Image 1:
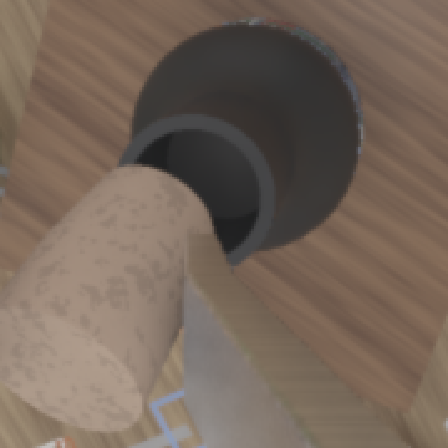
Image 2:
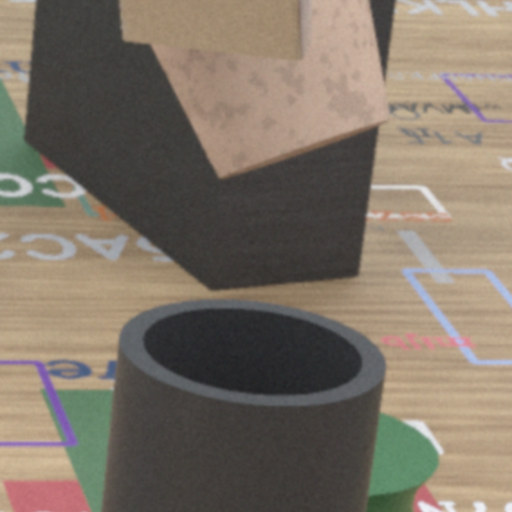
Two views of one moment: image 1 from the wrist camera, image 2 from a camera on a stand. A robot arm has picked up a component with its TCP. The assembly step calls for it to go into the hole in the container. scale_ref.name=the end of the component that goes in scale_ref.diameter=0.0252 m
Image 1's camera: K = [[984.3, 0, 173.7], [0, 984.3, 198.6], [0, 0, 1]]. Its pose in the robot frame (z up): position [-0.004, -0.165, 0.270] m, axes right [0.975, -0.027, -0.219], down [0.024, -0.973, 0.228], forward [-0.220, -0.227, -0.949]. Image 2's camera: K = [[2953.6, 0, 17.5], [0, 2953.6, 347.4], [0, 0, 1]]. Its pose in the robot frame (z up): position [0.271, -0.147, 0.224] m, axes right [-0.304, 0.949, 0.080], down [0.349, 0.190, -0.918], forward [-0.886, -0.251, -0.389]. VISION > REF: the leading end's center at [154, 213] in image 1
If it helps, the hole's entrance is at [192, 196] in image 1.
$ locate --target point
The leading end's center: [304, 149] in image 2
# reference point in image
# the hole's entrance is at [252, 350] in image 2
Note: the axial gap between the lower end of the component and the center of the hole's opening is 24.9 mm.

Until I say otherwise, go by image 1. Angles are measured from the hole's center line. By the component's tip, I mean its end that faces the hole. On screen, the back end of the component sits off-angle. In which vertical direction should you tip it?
Up
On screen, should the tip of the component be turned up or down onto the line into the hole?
down
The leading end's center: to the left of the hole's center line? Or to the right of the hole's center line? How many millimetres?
left, 1.3 mm
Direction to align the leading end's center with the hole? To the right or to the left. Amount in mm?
right, 1.3 mm
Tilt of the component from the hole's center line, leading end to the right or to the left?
right
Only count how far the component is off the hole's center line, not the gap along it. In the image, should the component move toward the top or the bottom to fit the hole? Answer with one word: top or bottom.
bottom
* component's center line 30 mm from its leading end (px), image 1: [69, 351]
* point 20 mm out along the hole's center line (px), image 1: [169, 223]
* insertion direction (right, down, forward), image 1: [0.22, -0.23, 0.95]
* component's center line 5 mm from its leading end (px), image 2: [290, 107]
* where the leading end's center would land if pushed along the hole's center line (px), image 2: [279, 351]
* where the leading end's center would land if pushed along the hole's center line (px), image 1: [186, 181]
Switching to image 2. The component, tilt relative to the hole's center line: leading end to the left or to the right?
right
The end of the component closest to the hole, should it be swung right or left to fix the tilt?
It should be swung left.
